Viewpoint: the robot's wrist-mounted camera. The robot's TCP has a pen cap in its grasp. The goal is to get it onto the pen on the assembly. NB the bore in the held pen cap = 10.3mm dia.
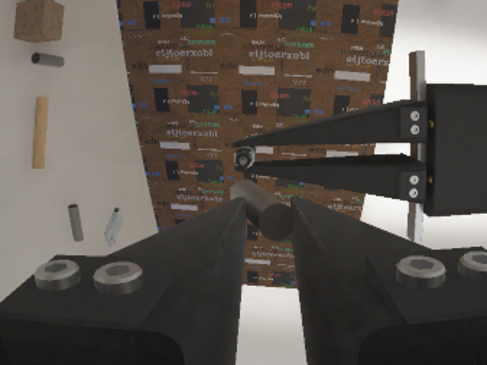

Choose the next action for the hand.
Swing the pen cap's tail end 17° to the left, pivoting on its leading end. Move the pen cap 3.5 mm to the left and 5.4 mm toward the top of the picture. Then guide it straight on.
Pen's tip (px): (242, 162)
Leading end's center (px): (244, 193)
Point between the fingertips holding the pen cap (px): (268, 214)
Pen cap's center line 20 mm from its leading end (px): (256, 204)
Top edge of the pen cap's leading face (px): (244, 179)
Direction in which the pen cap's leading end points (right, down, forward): [-0.28, -0.19, 0.94]
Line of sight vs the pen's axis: 10°
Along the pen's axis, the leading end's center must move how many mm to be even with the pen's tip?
Unclear from nearly end-on: about 31 to 54 mm. A side view would help.
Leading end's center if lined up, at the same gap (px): (236, 181)
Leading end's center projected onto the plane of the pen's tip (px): (249, 172)
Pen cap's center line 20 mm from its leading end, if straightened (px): (241, 206)
